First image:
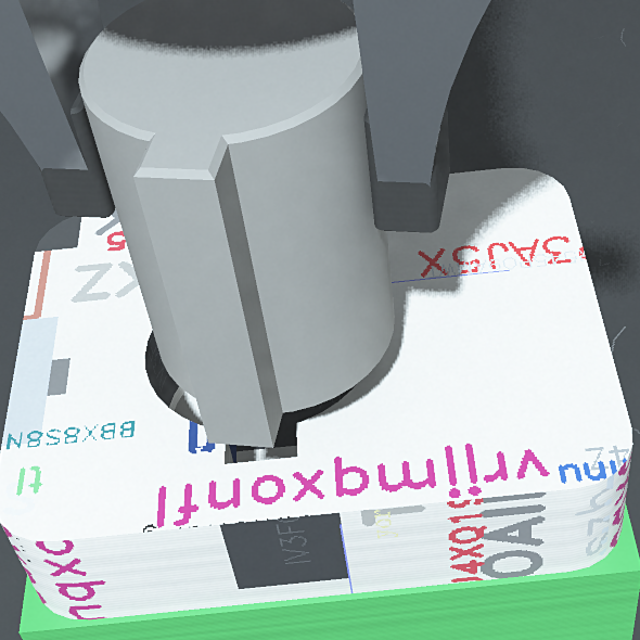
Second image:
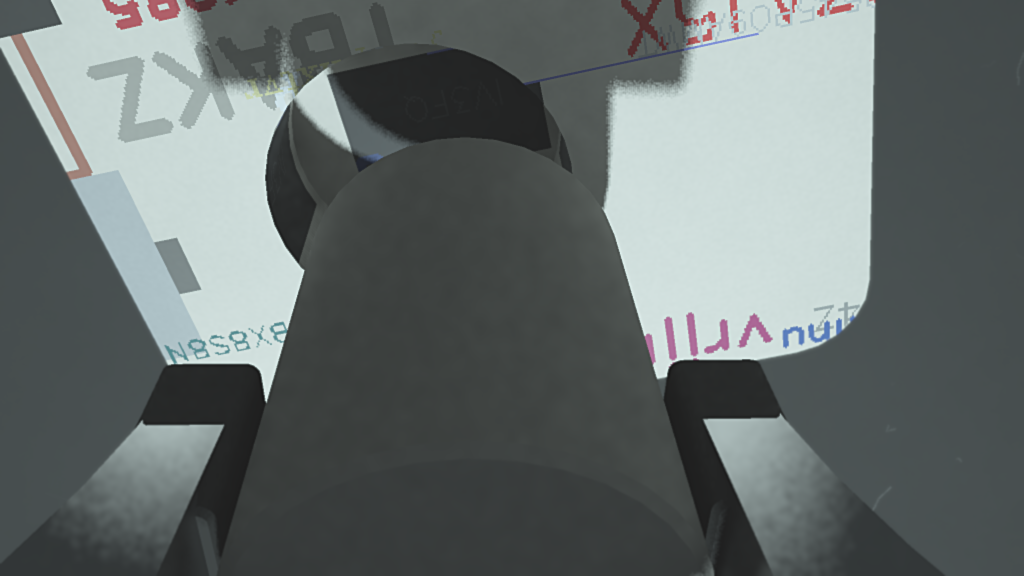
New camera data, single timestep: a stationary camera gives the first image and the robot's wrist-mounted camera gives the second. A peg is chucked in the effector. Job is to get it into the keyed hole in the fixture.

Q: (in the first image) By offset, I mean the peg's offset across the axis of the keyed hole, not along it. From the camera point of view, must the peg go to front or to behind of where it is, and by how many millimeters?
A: To behind, 7.6 mm
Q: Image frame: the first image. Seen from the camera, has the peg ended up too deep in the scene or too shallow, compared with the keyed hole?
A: Too shallow
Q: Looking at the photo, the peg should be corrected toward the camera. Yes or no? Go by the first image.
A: No
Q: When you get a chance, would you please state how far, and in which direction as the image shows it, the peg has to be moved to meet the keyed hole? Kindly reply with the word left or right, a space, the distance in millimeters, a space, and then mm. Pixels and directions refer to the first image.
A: left 3.1 mm
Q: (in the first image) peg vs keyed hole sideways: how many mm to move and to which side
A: 3.1 mm, left
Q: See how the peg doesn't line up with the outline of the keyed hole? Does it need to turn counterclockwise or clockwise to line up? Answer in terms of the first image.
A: counterclockwise
